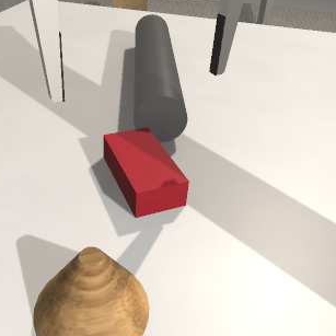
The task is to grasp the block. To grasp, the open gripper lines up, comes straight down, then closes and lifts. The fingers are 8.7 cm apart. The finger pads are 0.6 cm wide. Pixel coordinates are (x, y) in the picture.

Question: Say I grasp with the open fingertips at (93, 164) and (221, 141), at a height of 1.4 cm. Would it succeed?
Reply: Yes.
